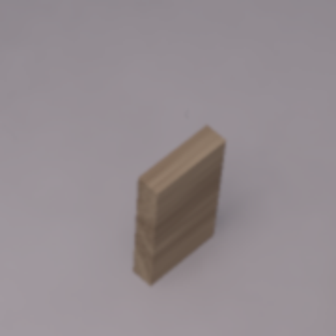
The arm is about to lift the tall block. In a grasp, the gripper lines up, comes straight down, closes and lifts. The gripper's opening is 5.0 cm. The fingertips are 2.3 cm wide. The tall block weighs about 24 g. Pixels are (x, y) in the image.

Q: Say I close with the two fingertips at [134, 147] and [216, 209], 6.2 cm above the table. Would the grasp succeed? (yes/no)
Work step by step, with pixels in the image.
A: Way in: clear.
The fingers overlap it by 1.3 cm from their tips.
Width at the pads: 1.2 cm
Once gripped, the pads press on it head-on.
Weight: about 24 g
Center of mass: [177, 208], 0.3 cm horizontally from the middle of where it's gripped
The pads can hold that.
Answer: yes
